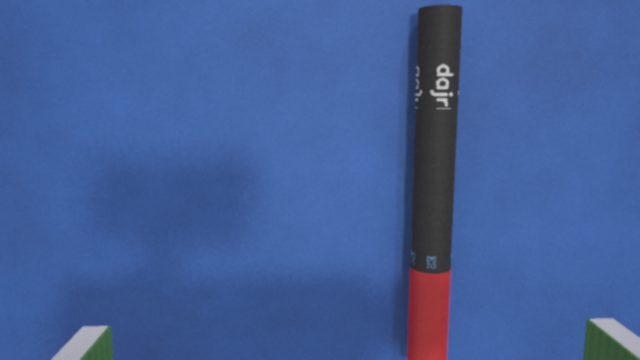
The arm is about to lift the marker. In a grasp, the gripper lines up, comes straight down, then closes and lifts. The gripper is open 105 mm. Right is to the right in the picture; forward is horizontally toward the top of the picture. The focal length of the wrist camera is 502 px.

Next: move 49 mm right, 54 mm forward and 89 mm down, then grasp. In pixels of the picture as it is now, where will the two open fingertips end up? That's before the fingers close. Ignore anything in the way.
[322, 102] and [594, 102]

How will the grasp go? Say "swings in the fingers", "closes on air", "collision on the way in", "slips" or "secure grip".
secure grip
